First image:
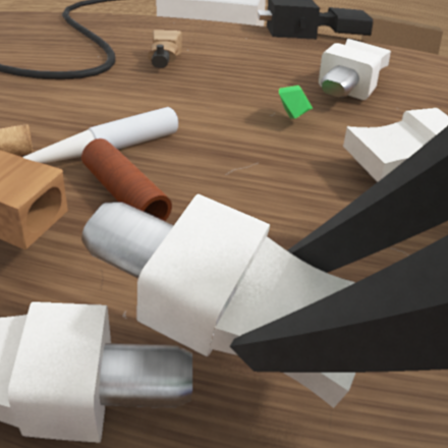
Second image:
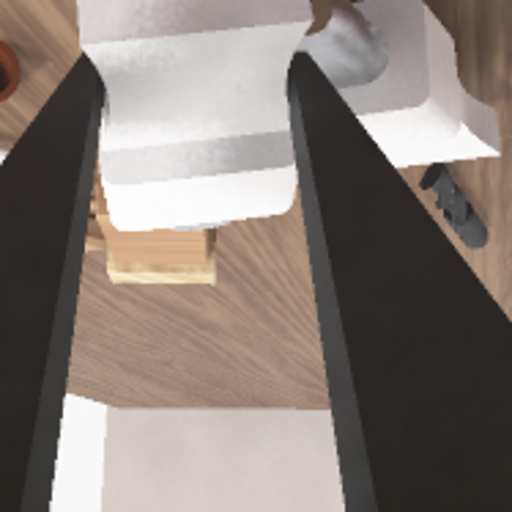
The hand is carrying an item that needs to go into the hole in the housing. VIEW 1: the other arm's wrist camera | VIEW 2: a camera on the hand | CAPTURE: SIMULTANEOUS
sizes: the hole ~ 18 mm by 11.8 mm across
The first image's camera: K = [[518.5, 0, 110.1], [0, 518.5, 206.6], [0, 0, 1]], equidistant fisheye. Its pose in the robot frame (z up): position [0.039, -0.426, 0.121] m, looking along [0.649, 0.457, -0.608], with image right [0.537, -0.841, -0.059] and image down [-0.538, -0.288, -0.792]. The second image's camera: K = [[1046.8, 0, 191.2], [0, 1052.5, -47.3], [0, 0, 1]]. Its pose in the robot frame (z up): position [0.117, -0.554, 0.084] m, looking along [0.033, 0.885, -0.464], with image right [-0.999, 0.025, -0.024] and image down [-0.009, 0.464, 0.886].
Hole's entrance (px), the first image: (44, 209)
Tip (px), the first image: (95, 223)
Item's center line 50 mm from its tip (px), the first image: (274, 307)
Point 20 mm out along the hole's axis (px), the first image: (97, 229)
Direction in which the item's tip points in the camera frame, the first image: [-0.84, -0.38, 0.39]
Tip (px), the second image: (197, 207)
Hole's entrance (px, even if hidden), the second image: (151, 177)
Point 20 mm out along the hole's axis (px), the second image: (145, 149)
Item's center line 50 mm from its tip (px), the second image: (194, 81)
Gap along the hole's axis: 27.9 mm
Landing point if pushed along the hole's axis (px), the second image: (200, 241)
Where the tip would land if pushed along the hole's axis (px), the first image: (15, 193)
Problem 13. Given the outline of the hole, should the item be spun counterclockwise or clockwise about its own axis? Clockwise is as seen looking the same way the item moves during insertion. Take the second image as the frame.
Clockwise
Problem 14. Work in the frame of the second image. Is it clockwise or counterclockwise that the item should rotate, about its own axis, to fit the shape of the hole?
Clockwise
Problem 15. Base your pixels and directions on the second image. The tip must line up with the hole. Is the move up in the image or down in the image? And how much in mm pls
Up, 13.4 mm
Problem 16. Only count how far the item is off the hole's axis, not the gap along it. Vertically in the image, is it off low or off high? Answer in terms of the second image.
Low
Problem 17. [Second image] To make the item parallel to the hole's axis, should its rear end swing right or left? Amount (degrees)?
Left, 1°
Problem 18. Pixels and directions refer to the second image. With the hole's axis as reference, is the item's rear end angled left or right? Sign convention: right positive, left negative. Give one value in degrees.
+1
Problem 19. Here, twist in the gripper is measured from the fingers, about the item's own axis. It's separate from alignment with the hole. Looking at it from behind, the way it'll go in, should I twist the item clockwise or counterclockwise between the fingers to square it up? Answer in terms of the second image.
clockwise
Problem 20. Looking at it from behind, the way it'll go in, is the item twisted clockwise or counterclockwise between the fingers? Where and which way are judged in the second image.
counterclockwise
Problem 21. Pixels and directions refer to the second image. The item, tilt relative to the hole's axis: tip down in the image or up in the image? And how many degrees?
Down, 6°
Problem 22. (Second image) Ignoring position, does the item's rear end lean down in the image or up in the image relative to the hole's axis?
Up
